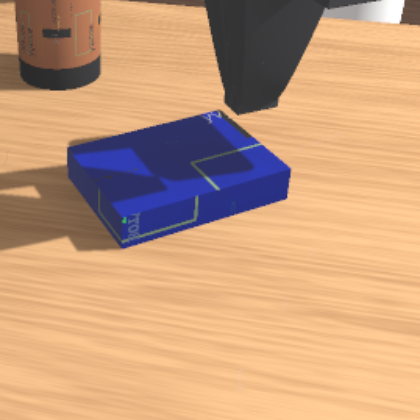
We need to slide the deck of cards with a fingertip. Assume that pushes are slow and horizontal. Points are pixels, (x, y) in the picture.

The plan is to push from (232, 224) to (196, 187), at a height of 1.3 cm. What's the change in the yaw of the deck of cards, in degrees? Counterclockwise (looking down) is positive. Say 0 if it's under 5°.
0
